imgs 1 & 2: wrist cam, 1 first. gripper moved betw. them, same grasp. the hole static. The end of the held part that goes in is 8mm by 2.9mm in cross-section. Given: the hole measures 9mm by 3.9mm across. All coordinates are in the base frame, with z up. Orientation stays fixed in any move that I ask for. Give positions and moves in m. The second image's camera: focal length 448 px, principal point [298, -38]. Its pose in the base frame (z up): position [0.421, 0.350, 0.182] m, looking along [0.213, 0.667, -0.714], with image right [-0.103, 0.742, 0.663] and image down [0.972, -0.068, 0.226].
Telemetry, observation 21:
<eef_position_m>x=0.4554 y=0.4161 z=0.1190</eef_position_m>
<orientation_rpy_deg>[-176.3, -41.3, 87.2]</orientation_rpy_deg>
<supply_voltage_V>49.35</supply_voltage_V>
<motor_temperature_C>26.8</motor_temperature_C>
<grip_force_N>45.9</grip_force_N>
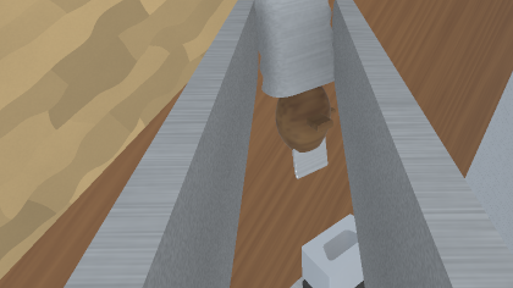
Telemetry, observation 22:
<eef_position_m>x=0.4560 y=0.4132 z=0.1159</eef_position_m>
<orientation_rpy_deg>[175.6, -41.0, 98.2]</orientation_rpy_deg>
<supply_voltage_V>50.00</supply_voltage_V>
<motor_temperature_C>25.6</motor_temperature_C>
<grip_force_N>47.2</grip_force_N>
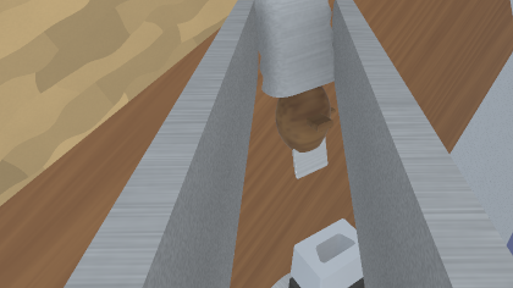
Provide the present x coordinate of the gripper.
0.4560 m
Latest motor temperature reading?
25.6 C
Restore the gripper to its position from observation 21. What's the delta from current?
x=-0.0006 y=0.0029 z=0.0031
